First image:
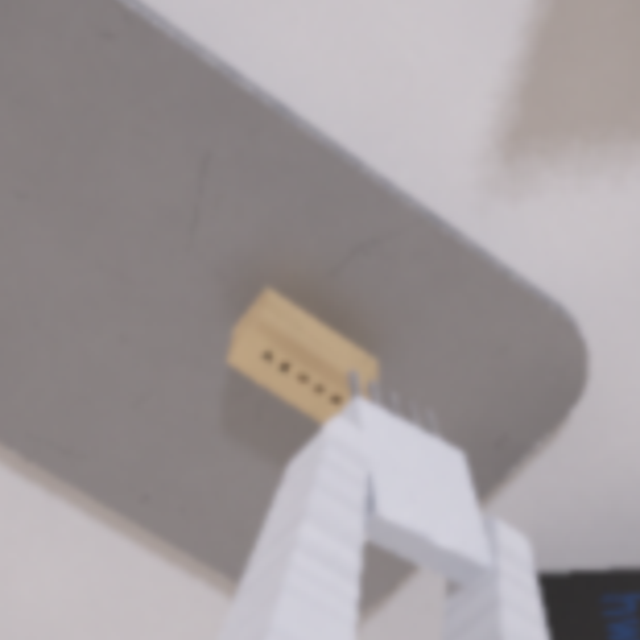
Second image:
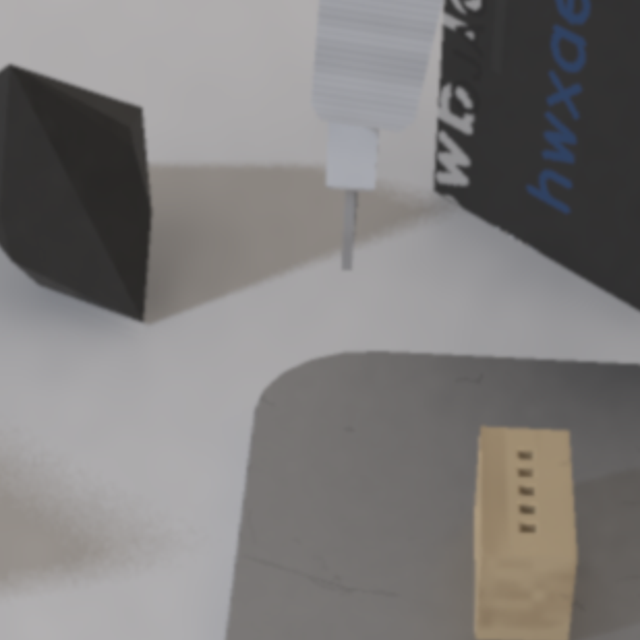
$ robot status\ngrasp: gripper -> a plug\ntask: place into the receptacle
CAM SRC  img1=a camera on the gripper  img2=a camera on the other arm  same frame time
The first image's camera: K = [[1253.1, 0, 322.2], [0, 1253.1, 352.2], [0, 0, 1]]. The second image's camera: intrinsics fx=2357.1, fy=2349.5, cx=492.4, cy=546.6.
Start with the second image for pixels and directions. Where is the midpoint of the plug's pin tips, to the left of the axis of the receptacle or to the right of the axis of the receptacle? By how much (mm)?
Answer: 15.1 mm left
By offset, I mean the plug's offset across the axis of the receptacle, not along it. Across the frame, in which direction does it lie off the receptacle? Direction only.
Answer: left
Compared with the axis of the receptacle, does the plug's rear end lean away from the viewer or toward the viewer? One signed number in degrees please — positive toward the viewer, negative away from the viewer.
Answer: -10.2
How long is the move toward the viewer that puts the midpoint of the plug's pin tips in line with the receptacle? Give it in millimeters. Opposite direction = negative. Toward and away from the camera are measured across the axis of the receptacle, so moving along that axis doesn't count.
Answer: +1.7
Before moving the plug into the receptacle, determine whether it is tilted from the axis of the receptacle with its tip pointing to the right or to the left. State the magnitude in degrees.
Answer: 0.5 deg left
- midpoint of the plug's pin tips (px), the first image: (391, 393)
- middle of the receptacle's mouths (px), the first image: (302, 379)
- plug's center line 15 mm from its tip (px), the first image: (411, 491)
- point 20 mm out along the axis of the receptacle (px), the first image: (291, 473)
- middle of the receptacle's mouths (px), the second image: (527, 489)
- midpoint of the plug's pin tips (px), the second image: (348, 245)
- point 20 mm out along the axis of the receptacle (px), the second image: (546, 275)
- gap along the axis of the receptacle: 20.4 mm
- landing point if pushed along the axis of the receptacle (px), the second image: (341, 465)
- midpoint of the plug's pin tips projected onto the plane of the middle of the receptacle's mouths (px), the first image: (391, 303)
